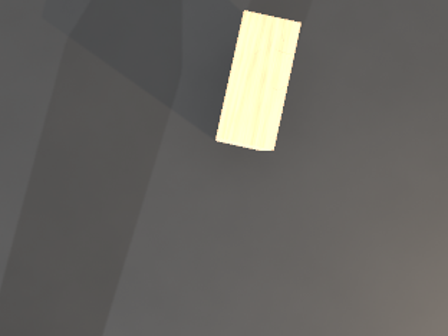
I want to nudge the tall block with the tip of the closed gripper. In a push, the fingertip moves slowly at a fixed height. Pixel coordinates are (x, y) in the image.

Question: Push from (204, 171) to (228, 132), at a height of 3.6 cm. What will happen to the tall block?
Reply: It slides along with almost no turn.
